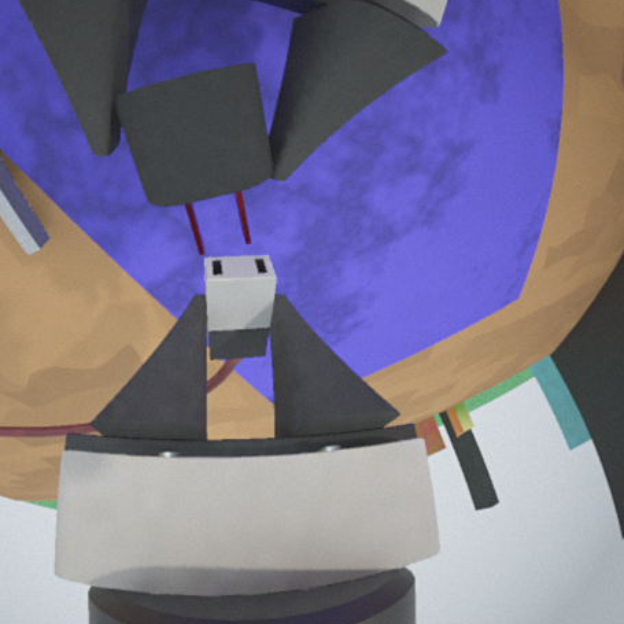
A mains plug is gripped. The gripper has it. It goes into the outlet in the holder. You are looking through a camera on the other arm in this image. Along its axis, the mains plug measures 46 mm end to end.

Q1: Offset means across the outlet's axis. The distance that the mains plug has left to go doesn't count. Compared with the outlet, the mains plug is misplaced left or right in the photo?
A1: Left

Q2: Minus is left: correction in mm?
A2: 4 mm

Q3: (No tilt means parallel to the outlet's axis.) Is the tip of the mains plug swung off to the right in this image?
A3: Yes.

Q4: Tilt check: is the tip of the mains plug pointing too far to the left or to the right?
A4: right

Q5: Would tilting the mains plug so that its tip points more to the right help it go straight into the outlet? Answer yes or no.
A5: no
